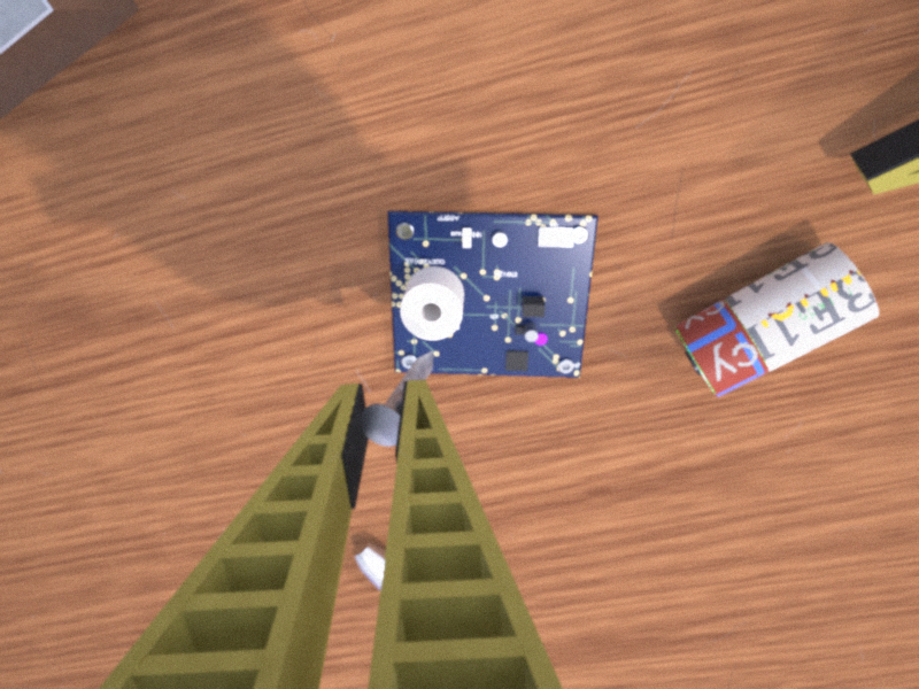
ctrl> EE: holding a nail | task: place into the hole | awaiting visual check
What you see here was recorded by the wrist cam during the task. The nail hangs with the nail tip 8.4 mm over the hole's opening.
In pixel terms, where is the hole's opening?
[431, 312]
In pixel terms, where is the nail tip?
[432, 352]
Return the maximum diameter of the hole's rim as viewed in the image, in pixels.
21 px
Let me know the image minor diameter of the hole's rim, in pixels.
19 px
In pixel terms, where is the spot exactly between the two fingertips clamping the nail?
[386, 407]
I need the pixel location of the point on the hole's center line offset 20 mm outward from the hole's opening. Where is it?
[425, 342]
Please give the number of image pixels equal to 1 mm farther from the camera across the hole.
3.0
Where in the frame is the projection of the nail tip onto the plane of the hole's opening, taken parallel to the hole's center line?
[434, 339]
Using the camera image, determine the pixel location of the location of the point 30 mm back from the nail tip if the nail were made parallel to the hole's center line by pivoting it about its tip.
[423, 407]
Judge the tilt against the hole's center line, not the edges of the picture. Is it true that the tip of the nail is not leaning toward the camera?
No
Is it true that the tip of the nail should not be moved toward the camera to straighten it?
Yes
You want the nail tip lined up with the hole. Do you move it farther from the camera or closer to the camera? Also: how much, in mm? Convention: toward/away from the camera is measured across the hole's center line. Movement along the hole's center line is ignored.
Closer, 9 mm
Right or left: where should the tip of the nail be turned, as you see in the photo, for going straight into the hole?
left
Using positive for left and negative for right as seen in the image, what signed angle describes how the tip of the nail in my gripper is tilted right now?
-13°
